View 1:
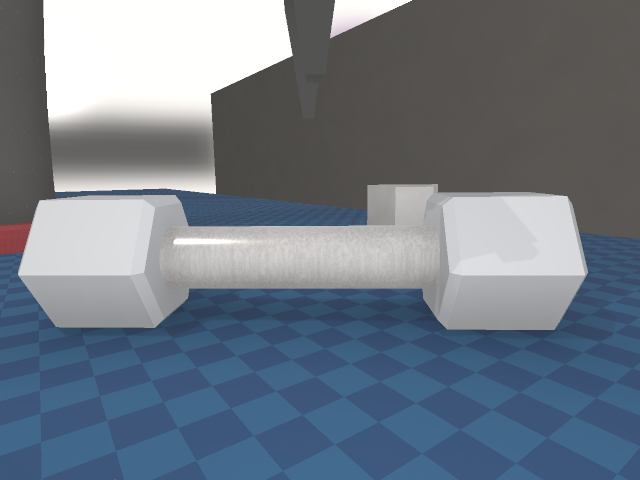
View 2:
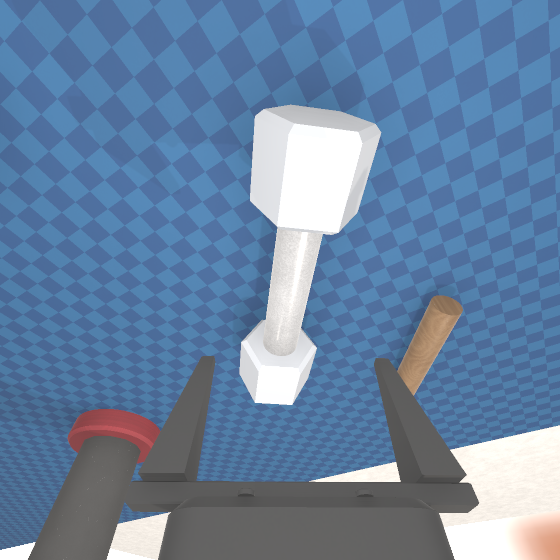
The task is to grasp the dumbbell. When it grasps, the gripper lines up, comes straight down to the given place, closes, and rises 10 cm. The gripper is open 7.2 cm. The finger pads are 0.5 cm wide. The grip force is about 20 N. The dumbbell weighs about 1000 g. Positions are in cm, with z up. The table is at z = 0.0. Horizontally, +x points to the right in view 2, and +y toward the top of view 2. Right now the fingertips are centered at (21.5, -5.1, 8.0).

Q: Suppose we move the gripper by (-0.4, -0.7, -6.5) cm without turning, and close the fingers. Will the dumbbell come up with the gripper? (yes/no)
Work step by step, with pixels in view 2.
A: Open fingertips: (227, 280) and (341, 282)
Their height above the table: 1.4 cm
Way in: clear.
The fingers overlap it by 2.1 cm from their tips.
Width at the pads: 2.4 cm
Once gripped, the pads press on it about 5° from head-on.
Weight: about 1000 g
Center of mass: (289, 288), 0.3 cm horizontally from the middle of where it's gripped
The pads can hold that.
Answer: yes
